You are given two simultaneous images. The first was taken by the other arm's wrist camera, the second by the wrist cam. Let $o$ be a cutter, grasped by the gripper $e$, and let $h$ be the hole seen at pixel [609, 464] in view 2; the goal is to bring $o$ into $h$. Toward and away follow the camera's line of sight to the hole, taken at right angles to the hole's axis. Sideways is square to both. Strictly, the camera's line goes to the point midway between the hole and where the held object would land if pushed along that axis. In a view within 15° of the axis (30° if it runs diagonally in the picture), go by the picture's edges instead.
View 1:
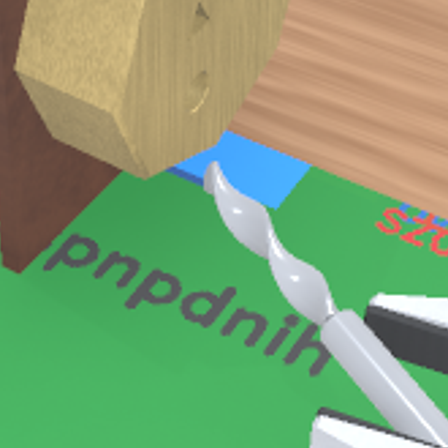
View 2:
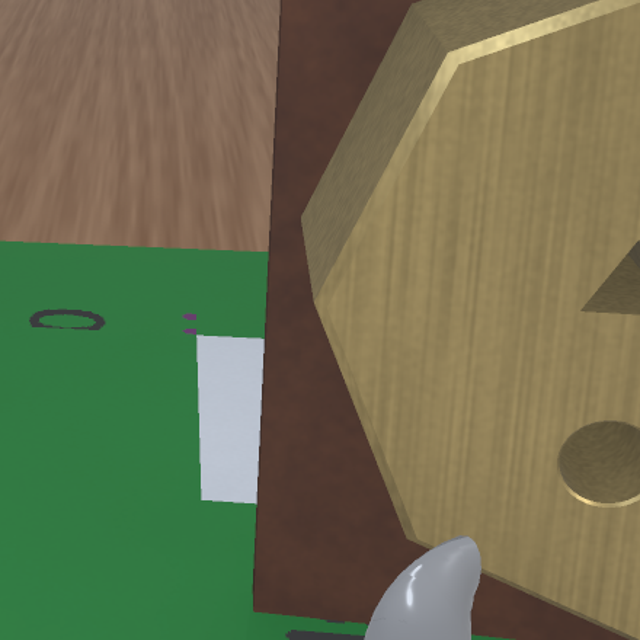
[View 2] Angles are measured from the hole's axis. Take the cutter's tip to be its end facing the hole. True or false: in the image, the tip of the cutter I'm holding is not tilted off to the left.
True
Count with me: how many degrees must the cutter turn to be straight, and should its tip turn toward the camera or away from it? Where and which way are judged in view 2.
12 degrees, toward the camera.
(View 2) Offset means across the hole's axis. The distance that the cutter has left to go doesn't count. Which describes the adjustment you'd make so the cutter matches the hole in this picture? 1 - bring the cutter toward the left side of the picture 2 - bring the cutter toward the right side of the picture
2
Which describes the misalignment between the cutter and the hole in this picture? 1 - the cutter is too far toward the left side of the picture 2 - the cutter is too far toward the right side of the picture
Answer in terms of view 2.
1
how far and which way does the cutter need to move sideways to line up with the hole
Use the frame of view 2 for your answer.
14.6 mm right
